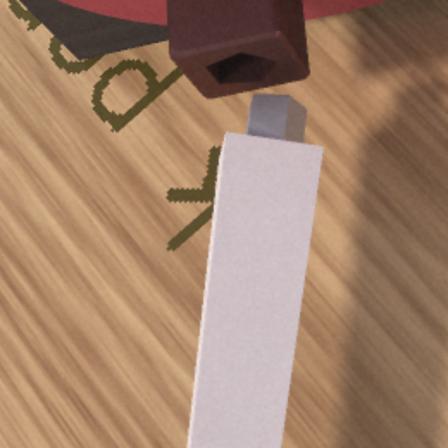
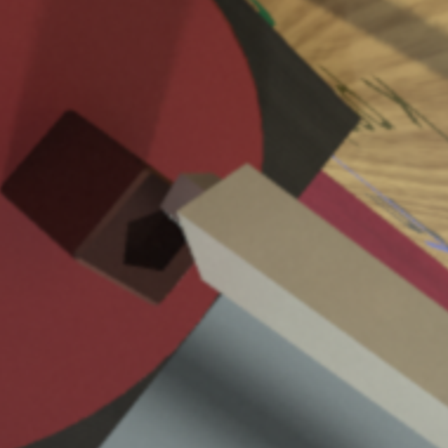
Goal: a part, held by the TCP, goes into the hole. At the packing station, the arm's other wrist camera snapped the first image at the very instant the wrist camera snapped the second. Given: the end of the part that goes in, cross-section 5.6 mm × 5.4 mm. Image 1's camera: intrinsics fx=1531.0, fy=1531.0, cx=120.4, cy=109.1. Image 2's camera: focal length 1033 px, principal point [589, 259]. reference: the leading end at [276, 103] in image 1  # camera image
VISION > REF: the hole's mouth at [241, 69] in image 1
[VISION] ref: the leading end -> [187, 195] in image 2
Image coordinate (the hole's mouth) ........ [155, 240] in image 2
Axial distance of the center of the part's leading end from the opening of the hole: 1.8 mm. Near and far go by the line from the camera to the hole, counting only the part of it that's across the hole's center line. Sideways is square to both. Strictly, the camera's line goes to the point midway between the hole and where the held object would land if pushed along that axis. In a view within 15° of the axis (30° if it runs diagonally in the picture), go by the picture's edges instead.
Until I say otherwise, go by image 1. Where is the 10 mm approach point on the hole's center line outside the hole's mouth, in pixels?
[249, 169]
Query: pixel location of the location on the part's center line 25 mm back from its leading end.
[243, 364]
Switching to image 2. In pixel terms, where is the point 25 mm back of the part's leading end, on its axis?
[389, 341]
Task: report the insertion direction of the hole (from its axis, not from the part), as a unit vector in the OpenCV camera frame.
[-0.73, -0.41, 0.54]
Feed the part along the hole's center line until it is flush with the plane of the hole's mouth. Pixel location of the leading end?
[177, 188]
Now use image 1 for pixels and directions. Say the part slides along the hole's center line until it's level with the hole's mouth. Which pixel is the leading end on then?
[274, 86]
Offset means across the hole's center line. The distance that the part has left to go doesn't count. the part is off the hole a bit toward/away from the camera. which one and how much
away, 4.3 mm
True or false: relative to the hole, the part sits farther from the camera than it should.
True
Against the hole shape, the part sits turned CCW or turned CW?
CW
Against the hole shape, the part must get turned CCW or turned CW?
CCW
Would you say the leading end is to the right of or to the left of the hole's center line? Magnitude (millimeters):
right, 3.0 mm
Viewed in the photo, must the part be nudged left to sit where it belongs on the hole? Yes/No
Yes
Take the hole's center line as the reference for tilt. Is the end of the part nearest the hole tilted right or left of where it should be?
right
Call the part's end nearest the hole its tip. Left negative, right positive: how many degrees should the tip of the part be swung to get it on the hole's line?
-12°
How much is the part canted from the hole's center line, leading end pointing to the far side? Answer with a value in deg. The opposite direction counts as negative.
-3
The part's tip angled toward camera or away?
toward
